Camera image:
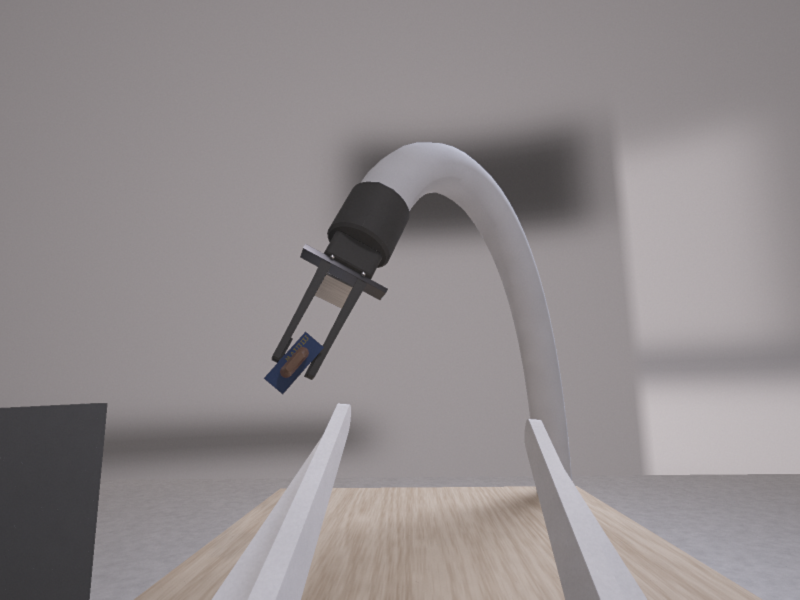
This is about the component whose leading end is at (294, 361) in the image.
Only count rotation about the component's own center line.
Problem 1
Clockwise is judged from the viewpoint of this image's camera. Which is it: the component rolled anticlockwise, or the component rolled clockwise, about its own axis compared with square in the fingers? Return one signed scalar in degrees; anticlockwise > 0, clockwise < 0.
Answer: -13
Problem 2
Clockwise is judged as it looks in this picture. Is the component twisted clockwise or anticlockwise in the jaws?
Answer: clockwise
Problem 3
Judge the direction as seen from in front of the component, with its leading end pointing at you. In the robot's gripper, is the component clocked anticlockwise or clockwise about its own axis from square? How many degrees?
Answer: 13° clockwise
